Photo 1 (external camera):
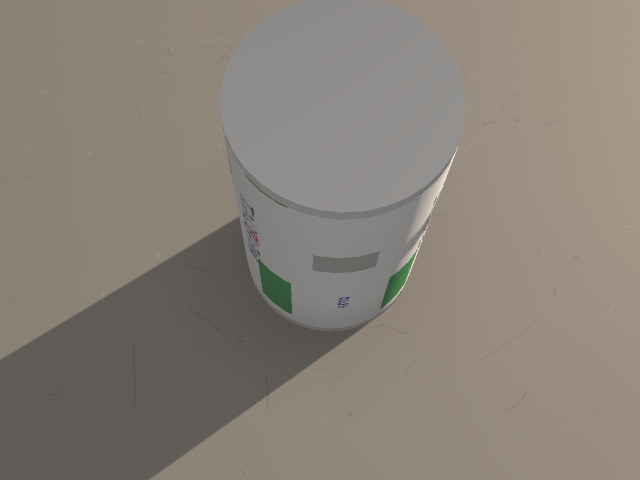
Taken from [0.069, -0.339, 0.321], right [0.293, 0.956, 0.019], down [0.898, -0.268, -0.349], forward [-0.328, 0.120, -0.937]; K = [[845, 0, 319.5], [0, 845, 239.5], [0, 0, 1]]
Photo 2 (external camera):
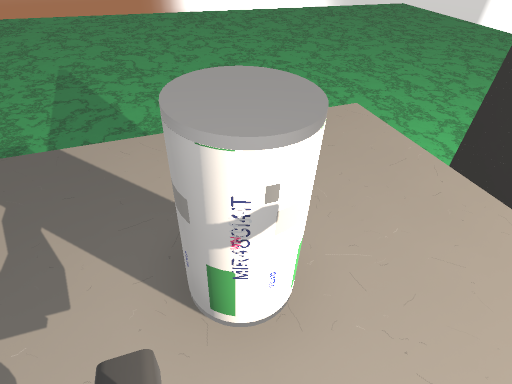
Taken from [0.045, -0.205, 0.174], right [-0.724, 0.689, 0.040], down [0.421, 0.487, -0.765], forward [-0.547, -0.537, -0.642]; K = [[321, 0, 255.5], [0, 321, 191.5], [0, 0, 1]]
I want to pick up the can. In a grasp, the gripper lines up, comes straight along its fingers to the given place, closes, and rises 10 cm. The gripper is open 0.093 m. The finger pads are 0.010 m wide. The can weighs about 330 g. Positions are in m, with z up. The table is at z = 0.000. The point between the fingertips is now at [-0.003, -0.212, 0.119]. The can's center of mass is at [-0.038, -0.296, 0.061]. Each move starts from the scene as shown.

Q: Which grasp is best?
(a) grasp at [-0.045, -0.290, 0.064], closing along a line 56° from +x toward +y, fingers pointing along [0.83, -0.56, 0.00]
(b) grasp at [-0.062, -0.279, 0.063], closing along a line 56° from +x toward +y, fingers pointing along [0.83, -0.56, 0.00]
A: (a)
